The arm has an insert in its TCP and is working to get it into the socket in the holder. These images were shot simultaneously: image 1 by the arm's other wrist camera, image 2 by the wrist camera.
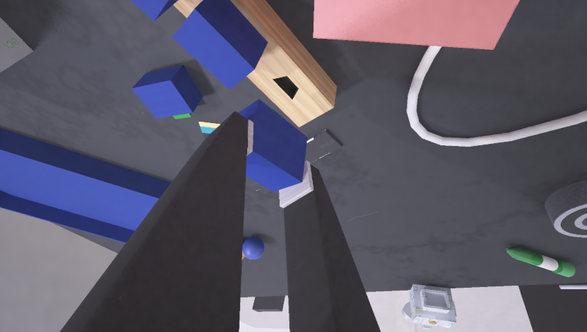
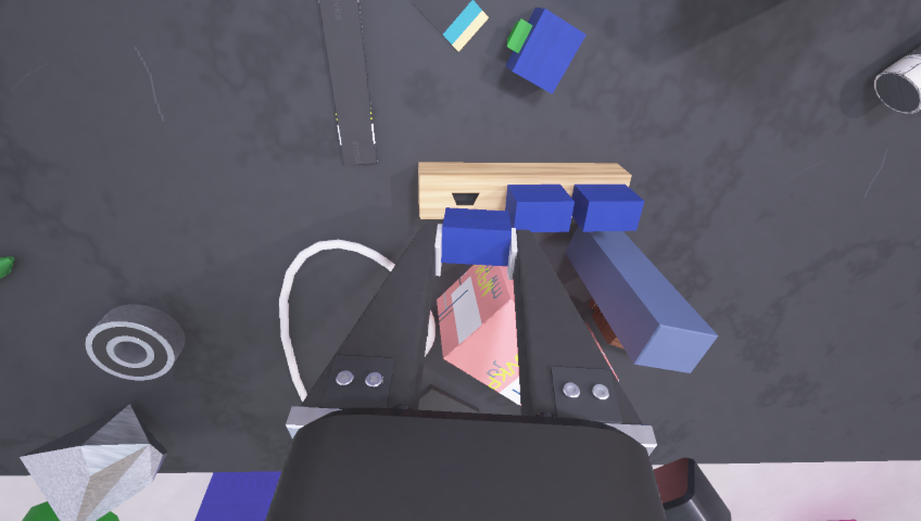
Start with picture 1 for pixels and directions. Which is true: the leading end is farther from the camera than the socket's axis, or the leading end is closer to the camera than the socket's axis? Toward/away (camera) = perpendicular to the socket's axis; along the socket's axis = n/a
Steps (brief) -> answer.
Picture 1: leading end at (273,115), socket at (287,86)
Picture 2: leading end at (475,220), socket at (465,199)
Let g be the gap along the axis, d the offset away from picture 1's camera, and s the offset to the right in picture 1
s ≈ -1.6 mm
In picture 1 it looks 13.2 mm out along the axis: 0.58 g + 0.81 d + 0.01 s = 13.2
In picture 2 it looks 10.6 mm out along the axis: 0.41 g - 0.89 d + 0.2 s = 10.6
Solving: g = 24.3 mm, d = -1.1 mm
Answer: Closer
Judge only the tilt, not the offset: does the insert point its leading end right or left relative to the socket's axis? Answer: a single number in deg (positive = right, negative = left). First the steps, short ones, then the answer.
Leading end at (273,115)
20 mm back along its center line: (265,155)
If it were straight, that would be at (262,149)
The difference has a component of 5.0 px right
At about 2.67 px/mm, that's 5.0 / 2.67 = 1.9 mm
Its rear end leans asin(1.9 / 20) = 5° that way, so its leading end points left
Answer: -5
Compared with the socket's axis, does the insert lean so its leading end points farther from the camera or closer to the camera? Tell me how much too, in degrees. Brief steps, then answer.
If it were straight, the insert would be seen about 42° from end-on
It's seen about 49° from end-on
Its rear end leans 49 - 42 = 7° farther from the camera, so its leading end points closer to the camera
Answer: 7° closer
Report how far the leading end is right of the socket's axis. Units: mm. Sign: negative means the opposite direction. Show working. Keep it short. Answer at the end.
Leading end at (273,115), socket at (287,86)
Gap along the axis ≈ 24.3 mm
Pushed straight in, it lands at (285,83)
Its miss has a component of 3.5 px left
Scale that way ≈ 2.12 px/mm
Offset = 3.5 / 2.12 = 1.7 mm
Answer: -1.7
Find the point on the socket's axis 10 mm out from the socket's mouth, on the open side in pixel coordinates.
(283,98)
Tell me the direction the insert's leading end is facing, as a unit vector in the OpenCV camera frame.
[0.12, -0.84, 0.52]
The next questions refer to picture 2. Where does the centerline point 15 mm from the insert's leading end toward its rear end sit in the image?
(475,234)
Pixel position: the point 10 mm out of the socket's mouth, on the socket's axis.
(467,207)
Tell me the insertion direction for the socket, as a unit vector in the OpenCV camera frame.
[-0.12, -0.52, 0.85]
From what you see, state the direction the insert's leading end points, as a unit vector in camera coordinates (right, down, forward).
[0.03, -0.46, 0.89]
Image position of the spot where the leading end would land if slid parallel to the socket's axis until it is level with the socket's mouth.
(469,199)
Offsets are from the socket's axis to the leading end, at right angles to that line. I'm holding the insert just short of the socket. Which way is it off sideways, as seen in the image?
Right.
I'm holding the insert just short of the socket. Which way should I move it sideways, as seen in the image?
Left.
